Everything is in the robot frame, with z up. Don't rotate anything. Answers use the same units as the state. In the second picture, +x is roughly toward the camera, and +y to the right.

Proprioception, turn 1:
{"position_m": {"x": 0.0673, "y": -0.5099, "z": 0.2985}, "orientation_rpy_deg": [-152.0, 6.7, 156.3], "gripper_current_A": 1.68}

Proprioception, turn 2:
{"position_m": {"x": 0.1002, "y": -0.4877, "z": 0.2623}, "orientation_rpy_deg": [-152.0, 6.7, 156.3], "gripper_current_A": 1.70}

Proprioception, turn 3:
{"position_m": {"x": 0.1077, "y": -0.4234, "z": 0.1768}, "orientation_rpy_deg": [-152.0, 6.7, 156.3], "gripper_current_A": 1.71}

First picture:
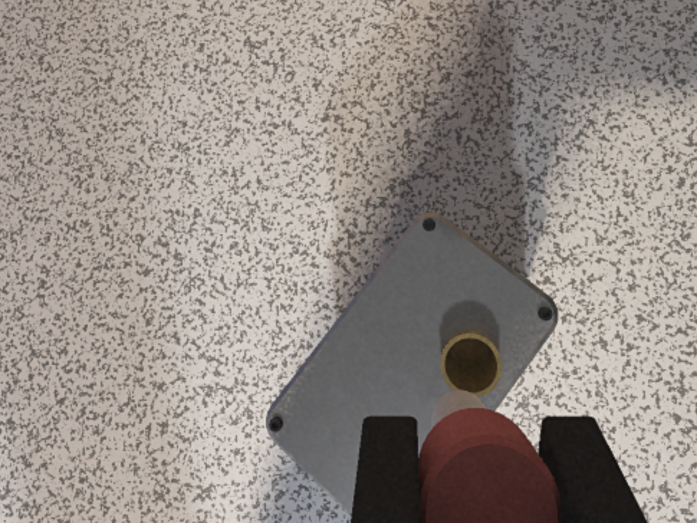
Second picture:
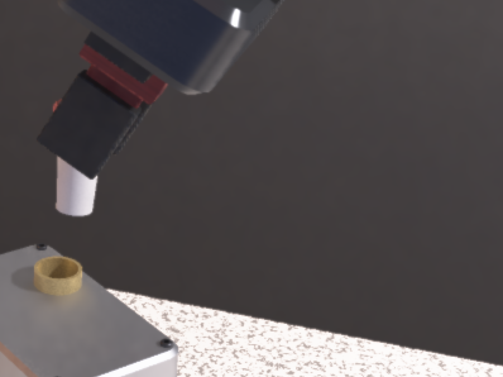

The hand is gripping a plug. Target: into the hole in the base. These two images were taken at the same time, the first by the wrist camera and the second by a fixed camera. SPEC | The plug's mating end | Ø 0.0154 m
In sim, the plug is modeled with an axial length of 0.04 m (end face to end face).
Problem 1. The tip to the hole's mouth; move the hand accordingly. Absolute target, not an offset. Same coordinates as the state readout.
{"x": 0.1019, "y": -0.4282, "z": 0.1485}
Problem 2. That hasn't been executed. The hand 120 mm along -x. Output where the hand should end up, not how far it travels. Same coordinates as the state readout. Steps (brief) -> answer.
Now at {"x": 0.1077, "y": -0.4234, "z": 0.1768}
Move by {"x": -0.1200, "y": 0.0000, "z": 0.0000}
x: 0.1077 - 0.1200 = -0.0123
y: -0.4234 + 0.0000 = -0.4234
z: 0.1768 + 0.0000 = 0.1768
Final answer: {"x": -0.0123, "y": -0.4234, "z": 0.1768}
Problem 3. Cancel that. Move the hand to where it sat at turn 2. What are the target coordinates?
{"x": 0.1002, "y": -0.4877, "z": 0.2623}
